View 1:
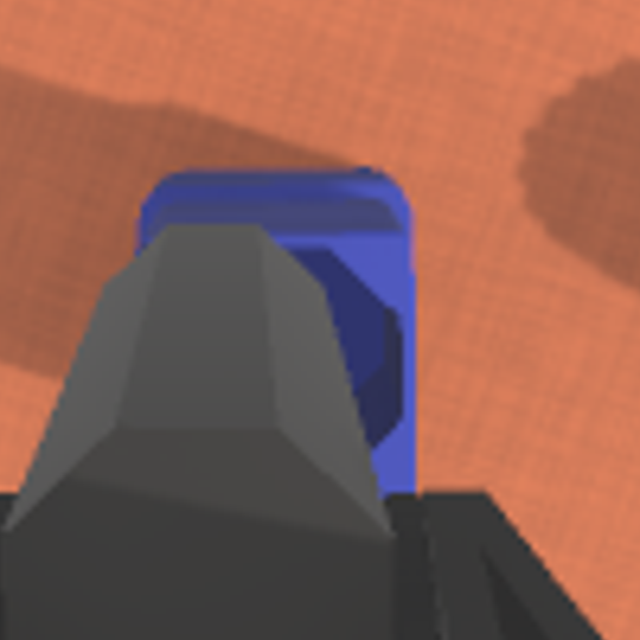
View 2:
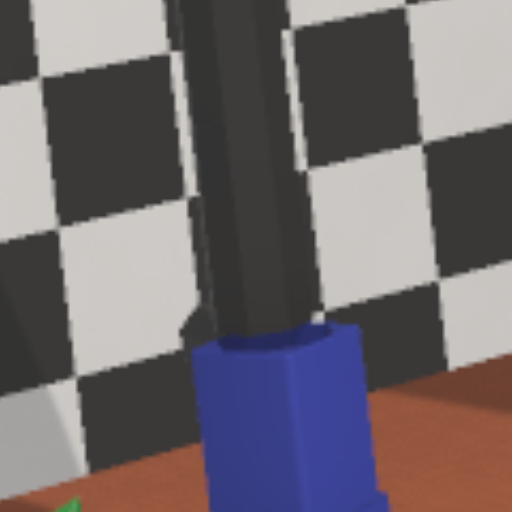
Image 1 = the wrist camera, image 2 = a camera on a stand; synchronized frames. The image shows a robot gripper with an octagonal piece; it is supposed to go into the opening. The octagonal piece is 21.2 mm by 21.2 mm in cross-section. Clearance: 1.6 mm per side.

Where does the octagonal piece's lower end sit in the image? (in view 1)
x=213, y=332

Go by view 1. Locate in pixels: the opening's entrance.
x=276, y=371

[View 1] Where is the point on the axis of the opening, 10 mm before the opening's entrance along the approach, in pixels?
x=276, y=388

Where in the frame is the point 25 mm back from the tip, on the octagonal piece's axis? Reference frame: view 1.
x=210, y=379

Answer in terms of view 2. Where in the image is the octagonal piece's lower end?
x=263, y=322

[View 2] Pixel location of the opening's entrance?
x=275, y=337

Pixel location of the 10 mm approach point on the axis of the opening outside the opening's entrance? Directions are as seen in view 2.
x=269, y=291

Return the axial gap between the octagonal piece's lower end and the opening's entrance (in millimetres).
2

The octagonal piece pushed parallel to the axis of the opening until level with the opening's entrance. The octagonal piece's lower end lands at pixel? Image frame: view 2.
x=264, y=331

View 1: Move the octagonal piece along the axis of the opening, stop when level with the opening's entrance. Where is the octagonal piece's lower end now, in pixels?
x=213, y=329

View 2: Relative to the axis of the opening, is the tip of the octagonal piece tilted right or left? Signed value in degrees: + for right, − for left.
0

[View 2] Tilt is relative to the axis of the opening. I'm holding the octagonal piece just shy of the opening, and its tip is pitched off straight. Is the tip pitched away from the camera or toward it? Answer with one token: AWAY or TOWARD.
AWAY

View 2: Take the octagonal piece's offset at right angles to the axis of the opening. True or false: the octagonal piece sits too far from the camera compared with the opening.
True

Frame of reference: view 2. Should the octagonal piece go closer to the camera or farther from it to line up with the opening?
Closer
